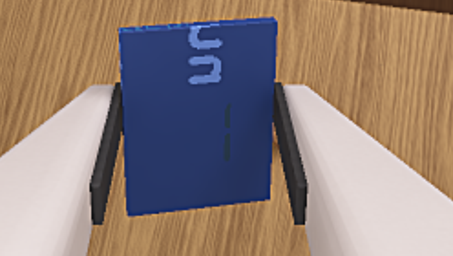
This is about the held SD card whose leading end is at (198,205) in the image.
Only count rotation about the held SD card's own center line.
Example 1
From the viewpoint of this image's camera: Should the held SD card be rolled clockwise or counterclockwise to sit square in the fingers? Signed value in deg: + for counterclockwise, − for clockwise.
-12
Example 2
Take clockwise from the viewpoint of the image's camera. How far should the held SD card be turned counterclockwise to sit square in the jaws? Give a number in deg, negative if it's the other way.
-12
